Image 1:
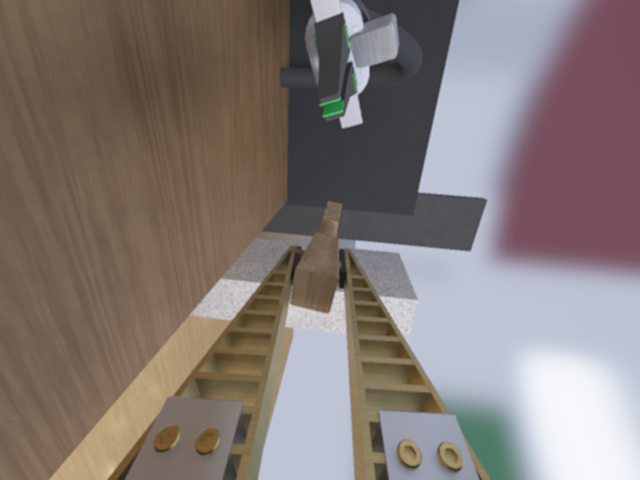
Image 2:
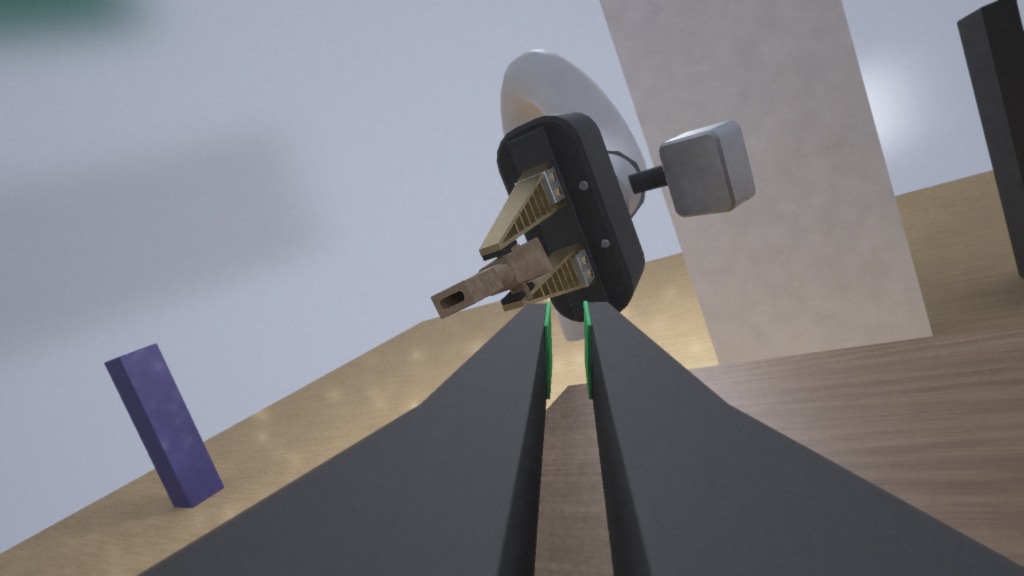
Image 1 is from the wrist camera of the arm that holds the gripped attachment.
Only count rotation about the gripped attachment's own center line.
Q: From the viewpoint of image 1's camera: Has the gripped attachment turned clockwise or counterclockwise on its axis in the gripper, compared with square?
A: Clockwise
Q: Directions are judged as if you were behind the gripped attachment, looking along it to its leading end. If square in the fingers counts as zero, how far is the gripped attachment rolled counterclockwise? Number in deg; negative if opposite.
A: -7
